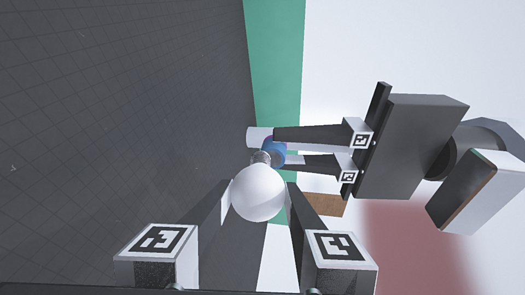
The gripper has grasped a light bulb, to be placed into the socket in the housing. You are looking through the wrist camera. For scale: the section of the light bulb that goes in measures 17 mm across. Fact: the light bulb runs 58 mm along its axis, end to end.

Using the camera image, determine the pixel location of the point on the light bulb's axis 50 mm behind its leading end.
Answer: (257, 205)
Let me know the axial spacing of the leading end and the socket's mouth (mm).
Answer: 8.6 mm
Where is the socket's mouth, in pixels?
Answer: (271, 159)
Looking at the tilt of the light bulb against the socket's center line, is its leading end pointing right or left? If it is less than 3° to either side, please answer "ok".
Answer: left
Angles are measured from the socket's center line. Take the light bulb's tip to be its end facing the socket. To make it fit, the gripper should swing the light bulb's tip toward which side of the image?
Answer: Right
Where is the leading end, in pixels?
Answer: (260, 158)
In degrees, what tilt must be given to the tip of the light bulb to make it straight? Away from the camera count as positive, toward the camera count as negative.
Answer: -2°
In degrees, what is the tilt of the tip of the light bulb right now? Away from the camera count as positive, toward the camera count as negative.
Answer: +2°
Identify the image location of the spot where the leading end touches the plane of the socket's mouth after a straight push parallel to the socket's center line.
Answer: (262, 152)
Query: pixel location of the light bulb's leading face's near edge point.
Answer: (262, 150)
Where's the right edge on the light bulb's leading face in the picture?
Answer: (269, 159)
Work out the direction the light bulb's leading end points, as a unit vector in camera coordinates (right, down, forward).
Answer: [0.02, -0.55, 0.84]
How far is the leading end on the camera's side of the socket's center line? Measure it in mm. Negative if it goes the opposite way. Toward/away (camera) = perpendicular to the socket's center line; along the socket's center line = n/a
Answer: 4.8
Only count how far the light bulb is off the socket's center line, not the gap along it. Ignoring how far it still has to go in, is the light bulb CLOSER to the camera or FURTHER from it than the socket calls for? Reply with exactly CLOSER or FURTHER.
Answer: CLOSER
